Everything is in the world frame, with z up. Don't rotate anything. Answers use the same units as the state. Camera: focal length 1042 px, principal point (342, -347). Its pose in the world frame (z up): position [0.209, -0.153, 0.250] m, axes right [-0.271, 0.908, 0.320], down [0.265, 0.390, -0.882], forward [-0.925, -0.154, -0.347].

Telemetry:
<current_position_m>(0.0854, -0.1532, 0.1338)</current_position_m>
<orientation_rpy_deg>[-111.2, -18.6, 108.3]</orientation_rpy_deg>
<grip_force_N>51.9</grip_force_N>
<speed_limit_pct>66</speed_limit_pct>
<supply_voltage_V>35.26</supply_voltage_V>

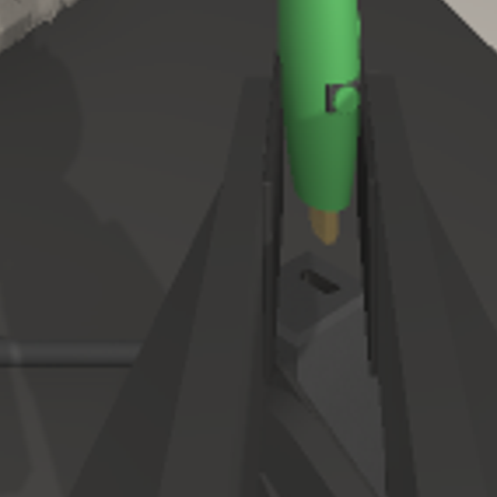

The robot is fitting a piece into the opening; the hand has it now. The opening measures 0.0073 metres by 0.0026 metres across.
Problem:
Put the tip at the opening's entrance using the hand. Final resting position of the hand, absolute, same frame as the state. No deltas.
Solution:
(0.0866, -0.1512, 0.1270)
